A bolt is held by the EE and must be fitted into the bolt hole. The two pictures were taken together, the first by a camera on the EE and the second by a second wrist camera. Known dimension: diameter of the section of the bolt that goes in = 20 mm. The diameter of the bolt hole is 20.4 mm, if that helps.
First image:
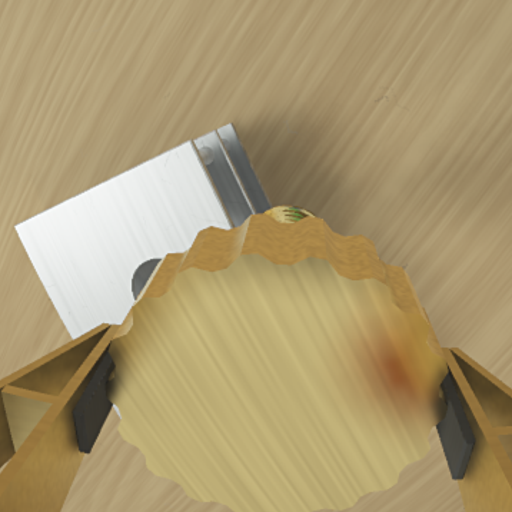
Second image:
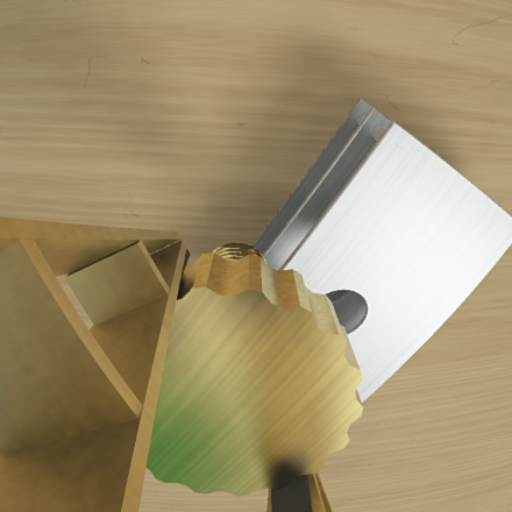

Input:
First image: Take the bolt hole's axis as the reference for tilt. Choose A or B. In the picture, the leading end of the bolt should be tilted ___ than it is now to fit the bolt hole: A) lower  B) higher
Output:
A
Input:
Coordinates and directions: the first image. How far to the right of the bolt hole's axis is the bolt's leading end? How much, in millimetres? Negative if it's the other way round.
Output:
34.2
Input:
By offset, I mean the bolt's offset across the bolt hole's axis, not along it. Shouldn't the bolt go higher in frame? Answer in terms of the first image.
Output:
No
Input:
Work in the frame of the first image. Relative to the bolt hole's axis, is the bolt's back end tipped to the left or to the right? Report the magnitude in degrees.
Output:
Right, 10°
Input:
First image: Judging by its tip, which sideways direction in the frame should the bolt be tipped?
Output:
Right
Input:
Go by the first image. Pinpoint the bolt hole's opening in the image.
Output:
(164, 293)
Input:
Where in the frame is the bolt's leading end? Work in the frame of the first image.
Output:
(287, 242)
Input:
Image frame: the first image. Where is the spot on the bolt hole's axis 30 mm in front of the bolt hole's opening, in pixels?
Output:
(113, 344)
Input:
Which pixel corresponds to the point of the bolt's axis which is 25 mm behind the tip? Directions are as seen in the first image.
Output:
(283, 288)
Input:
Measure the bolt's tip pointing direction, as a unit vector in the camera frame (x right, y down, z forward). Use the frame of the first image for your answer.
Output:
[0.02, -0.15, 0.99]
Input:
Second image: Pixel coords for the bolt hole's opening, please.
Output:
(338, 314)
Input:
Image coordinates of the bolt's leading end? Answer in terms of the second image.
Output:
(236, 272)
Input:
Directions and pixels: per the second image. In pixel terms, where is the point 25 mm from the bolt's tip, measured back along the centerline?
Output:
(232, 310)
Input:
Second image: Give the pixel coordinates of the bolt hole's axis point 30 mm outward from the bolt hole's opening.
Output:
(360, 377)
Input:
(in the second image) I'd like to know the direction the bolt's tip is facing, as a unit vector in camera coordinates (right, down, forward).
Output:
[0.02, -0.15, 0.99]
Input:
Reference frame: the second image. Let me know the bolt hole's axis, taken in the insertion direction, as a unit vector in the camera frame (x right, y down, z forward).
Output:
[-0.03, -0.32, 0.95]
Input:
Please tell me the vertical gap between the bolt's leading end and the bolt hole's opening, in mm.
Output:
2.6 mm
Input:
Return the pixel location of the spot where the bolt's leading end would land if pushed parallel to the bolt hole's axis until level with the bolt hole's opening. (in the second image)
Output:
(236, 267)
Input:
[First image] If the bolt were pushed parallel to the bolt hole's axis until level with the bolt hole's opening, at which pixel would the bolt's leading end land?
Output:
(289, 239)
